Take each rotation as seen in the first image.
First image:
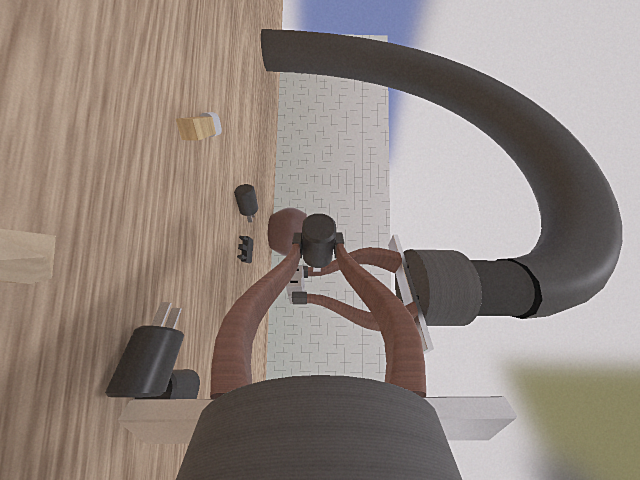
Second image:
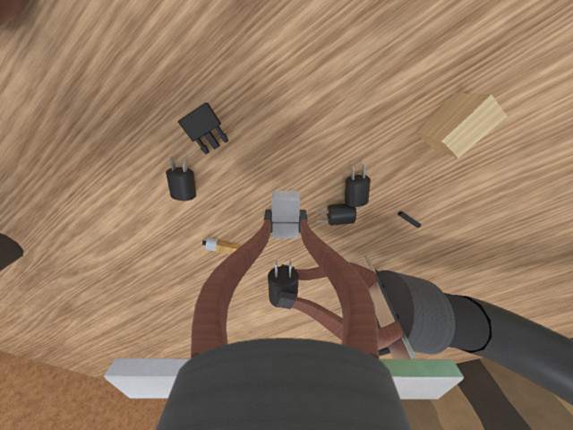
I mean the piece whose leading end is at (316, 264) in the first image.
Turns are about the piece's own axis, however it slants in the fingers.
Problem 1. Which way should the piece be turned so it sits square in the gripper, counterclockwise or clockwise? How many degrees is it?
0 degrees
